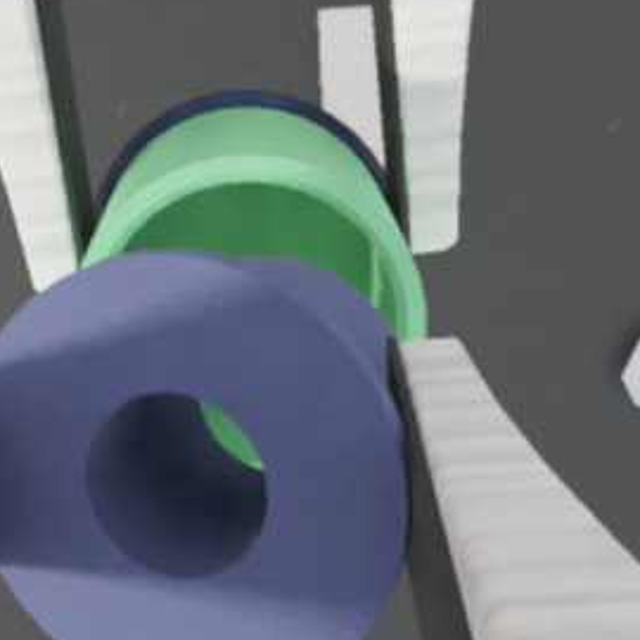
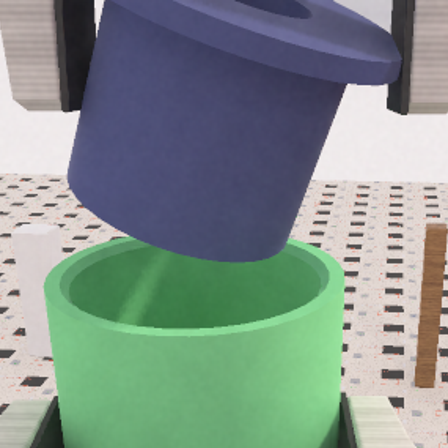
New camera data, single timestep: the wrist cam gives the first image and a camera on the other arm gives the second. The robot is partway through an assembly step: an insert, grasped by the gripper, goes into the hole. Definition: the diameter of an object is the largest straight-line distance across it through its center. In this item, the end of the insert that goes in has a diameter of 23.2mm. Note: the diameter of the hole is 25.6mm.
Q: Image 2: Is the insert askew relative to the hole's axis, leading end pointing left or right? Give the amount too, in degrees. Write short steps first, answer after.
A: Leading end at (180, 202)
10 mm back along its center line: (208, 109)
If it were straight, that would be at (175, 101)
The difference has a component of 32.5 px right
At about 10.38 px/mm, that's 32.5 / 10.38 = 3.1 mm
Its back end leans asin(3.1 / 10) = 18° that way, so its leading end points left
=> Left, 18 deg
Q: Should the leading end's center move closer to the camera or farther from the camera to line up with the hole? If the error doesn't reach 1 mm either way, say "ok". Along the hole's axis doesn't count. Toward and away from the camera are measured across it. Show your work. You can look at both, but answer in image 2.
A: Image 2: leading end at (180, 202), hole at (195, 274)
Image 1: leading end at (272, 395), hole at (248, 330)
Let g be the gap along the axis, d the offset away from image 2's camera, and s the offset to the right in image 2
s ≈ -1.2 mm
In image 2 it looks 7.3 mm out along the axis: 0.94 g + 0.35 d = 7.3
In image 1 it looks 5.3 mm out along the axis: 0.32 g + 0.93 d + 0.17 s = 5.3
Solving: g = 6.4 mm, d = 3.7 mm
=> Closer
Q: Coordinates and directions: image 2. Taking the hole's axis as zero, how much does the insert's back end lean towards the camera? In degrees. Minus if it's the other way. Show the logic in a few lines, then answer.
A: If it were straight, the insert would be seen about 74° from end-on
It's seen about 67° from end-on
Its back end leans 74 - 67 = 7° closer to the camera, so its leading end points farther from the camera
=> 7
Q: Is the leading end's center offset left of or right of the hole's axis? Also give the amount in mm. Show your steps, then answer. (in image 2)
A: Leading end at (180, 202), hole at (195, 274)
Gap along the axis ≈ 6.4 mm
Pushed straight in, it lands at (183, 261)
Its miss has a component of 11.3 px left
Scale that way ≈ 9.65 px/mm
Offset = 11.3 / 9.65 = 1.2 mm
=> Left, 1.2 mm
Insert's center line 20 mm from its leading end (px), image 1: (180, 481)
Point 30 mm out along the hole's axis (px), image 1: (252, 483)
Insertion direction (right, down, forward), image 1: [-0.02, -0.29, 0.96]
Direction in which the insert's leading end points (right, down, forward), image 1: [0.32, -0.21, 0.92]
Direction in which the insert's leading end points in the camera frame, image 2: [-0.32, 0.79, 0.52]
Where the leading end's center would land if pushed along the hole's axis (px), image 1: (270, 368)
